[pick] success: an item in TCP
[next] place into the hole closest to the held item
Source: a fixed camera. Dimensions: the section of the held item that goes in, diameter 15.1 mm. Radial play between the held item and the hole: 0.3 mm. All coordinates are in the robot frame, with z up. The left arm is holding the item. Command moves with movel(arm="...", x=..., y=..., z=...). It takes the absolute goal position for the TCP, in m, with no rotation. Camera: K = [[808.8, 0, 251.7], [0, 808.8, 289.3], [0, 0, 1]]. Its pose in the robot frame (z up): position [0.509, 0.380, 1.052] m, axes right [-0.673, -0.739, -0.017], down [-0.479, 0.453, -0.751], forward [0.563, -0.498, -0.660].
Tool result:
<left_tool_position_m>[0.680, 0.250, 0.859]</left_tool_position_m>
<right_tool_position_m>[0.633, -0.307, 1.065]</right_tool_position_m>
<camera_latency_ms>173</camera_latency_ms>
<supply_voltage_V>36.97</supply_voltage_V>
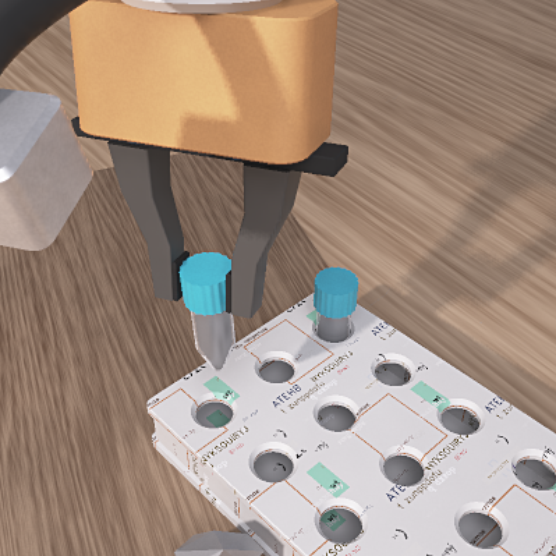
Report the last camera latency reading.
173 ms
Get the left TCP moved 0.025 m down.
movel(arm="left", x=0.680, y=0.250, z=0.834)
